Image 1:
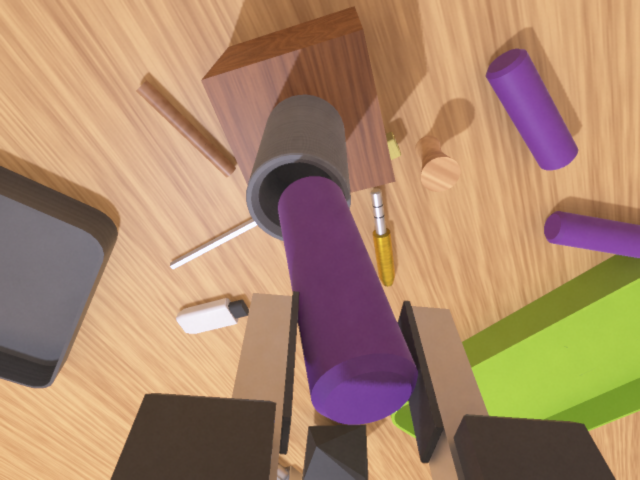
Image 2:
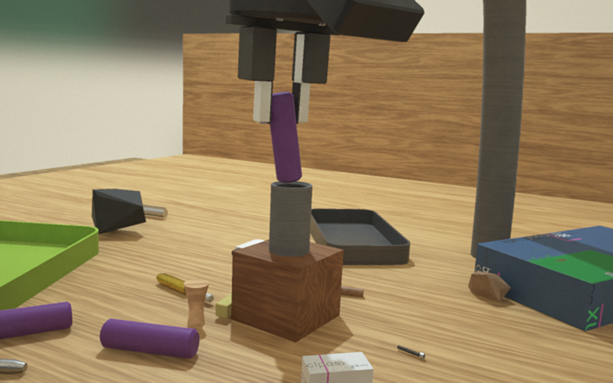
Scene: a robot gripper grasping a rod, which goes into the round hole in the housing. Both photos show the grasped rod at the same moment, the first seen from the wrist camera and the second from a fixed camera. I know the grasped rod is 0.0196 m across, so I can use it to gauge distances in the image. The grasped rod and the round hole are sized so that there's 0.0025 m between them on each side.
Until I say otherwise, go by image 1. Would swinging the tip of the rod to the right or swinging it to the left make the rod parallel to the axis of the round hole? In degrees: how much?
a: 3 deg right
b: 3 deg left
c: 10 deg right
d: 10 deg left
c

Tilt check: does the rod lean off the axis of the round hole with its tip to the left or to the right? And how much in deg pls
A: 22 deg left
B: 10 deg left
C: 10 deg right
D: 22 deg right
B

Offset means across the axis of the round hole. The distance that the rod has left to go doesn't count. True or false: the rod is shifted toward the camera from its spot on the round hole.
True

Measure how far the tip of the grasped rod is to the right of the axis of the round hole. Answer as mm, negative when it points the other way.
3.7

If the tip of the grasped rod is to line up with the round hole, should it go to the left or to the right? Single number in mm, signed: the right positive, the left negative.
-3.7
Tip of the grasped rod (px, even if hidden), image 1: (310, 202)
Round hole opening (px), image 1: (298, 202)
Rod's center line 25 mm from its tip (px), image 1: (326, 255)
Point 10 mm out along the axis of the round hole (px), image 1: (296, 220)
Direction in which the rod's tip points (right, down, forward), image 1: [-0.17, -0.59, 0.79]
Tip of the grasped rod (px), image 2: (289, 179)
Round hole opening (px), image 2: (291, 184)
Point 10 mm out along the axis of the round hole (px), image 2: (292, 171)
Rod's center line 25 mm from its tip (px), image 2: (285, 147)
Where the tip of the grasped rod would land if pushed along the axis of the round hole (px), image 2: (289, 185)
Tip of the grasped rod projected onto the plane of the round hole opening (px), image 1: (311, 195)

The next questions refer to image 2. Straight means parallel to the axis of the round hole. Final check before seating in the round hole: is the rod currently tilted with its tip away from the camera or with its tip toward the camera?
It is tilted with its tip 6° away from the camera.
